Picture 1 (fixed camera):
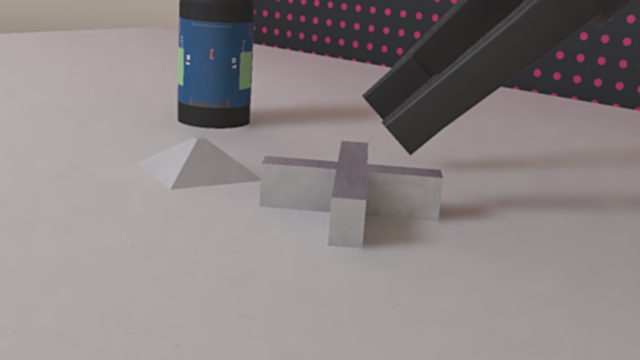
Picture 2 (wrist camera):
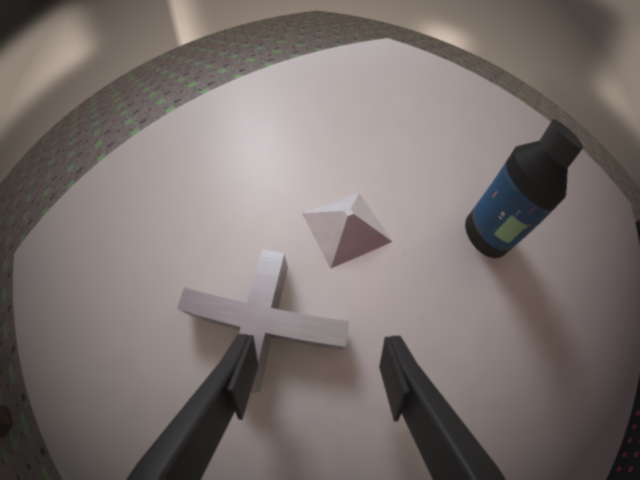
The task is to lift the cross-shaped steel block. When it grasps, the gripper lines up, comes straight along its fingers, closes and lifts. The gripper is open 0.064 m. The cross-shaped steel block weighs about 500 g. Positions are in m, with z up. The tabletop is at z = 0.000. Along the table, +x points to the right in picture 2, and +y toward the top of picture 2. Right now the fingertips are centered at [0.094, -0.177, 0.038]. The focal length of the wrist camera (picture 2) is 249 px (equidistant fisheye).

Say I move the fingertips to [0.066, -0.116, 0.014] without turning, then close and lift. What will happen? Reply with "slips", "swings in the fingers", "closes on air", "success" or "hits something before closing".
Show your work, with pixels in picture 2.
Open fingertips: [233, 263] and [324, 265]
Their height above the table: 0.014 m
Way in: clear.
The fingers overlap it by 0.023 m from their tips.
Width at the pads: 0.020 m
Once gripped, the pads press on it head-on.
Weight: about 500 g
Center of mass: [259, 321]
The pads can hold that.
Answer: success

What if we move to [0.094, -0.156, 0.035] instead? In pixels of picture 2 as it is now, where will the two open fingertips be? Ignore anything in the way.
[260, 314] and [378, 315]

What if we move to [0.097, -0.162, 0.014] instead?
[271, 331] and [375, 331]

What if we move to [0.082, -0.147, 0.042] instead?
[236, 294] and [356, 297]

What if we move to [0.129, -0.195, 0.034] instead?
[324, 388] and [441, 378]

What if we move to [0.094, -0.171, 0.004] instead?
[269, 347] and [368, 348]
